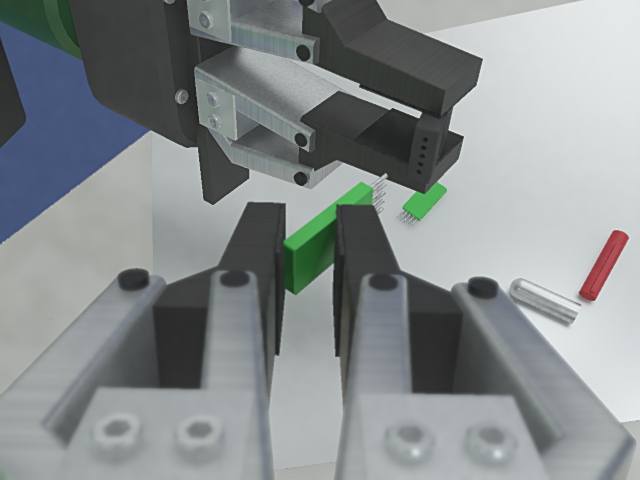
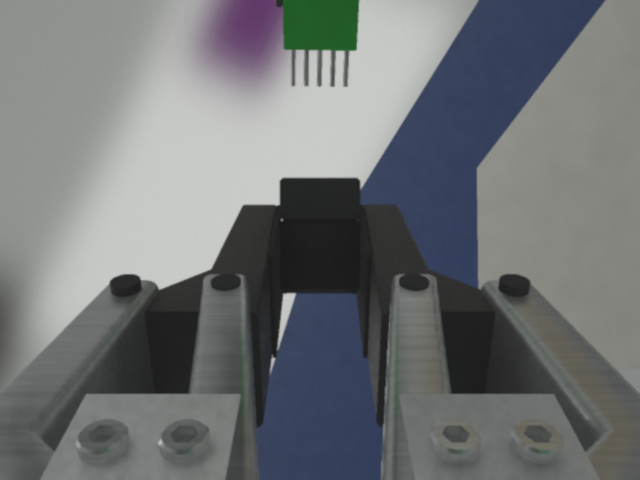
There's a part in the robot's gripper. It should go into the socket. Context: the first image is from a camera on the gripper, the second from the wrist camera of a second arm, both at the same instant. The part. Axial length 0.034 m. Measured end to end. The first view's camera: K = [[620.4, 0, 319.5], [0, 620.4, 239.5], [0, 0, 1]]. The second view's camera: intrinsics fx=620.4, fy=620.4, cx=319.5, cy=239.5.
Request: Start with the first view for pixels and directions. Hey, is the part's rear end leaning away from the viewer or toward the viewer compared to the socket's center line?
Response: away
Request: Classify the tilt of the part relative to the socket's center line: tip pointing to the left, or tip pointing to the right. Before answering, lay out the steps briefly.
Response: Tip at (384, 192)
30 mm back along its center line: (300, 260)
If it were straight, that would be at (343, 278)
The difference has a component of 47.8 px to the left
At about 4.82 px/mm, that's 47.8 / 4.82 = 9.9 mm
Its rear end leans asin(9.9 / 30) = 19° that way, so its tip points to the right
Final answer: right
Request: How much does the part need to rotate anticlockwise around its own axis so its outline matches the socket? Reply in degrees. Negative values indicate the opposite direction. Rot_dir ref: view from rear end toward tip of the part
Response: -1
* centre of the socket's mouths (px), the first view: (422, 156)
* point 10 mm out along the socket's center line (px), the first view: (412, 178)
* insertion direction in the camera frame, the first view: [0.35, -0.64, 0.69]
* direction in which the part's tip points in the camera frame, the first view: [0.65, -0.52, 0.56]
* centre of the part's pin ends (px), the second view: (319, 86)
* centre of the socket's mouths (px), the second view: (320, 178)
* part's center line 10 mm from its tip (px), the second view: (320, 32)
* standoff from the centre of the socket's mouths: 18.1 mm
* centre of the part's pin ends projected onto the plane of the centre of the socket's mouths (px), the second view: (319, 179)
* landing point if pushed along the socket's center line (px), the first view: (403, 151)
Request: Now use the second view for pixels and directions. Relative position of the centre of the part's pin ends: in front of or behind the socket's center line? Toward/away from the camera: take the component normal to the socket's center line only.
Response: in front
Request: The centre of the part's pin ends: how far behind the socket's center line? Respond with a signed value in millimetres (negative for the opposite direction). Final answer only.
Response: -5.0
